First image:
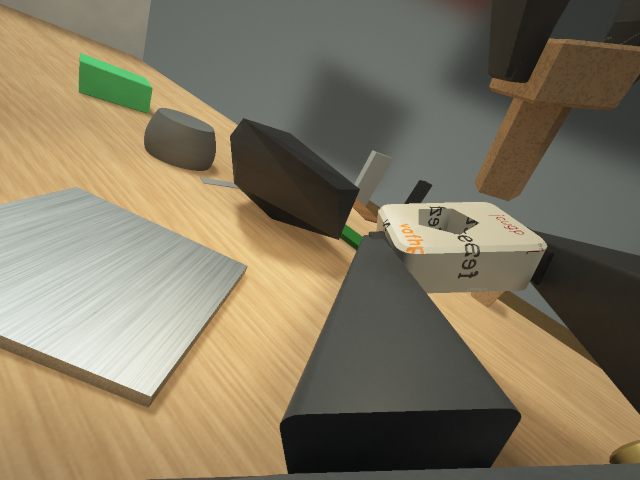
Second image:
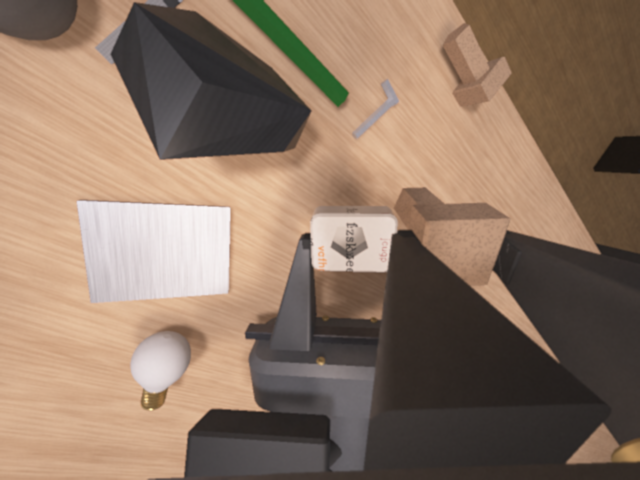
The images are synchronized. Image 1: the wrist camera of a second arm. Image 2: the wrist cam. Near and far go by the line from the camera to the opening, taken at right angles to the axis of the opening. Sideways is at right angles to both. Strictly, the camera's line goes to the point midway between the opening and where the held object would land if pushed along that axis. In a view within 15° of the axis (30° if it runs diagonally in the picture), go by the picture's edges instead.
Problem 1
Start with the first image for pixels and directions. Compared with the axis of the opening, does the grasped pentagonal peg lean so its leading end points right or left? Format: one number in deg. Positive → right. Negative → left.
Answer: -8

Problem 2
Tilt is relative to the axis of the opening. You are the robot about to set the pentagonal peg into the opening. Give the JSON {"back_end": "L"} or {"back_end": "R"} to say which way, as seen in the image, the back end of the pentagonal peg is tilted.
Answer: {"back_end": "R"}

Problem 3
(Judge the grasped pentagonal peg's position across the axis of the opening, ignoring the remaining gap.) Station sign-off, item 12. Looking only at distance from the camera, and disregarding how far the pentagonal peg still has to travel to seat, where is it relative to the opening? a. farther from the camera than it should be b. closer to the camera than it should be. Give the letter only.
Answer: a

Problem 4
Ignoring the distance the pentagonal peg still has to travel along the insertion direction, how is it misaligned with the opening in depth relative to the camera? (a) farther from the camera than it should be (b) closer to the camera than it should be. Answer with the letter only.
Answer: a

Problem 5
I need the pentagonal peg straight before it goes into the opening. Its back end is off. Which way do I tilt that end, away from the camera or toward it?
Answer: Away from the camera.

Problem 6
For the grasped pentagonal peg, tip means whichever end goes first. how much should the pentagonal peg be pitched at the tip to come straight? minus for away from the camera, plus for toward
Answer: +2°

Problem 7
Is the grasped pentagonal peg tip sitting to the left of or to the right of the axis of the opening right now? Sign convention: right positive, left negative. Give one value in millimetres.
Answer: 12.9

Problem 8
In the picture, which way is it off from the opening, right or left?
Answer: right
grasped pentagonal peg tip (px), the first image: (495, 190)
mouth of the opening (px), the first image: (445, 219)
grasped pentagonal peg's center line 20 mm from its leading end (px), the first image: (522, 138)
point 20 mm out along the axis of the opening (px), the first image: (460, 157)
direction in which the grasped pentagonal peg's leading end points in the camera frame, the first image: [-0.08, 0.79, 0.61]
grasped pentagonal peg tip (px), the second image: (411, 202)
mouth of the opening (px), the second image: (349, 242)
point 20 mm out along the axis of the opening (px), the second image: (350, 259)
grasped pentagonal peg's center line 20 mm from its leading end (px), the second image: (427, 220)
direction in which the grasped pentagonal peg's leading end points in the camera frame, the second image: [-0.02, -0.49, 0.87]
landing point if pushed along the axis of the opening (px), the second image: (411, 201)
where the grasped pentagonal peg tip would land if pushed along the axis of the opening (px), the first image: (494, 193)

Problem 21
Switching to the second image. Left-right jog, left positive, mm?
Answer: 34.6 mm

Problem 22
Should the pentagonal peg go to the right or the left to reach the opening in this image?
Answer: The left
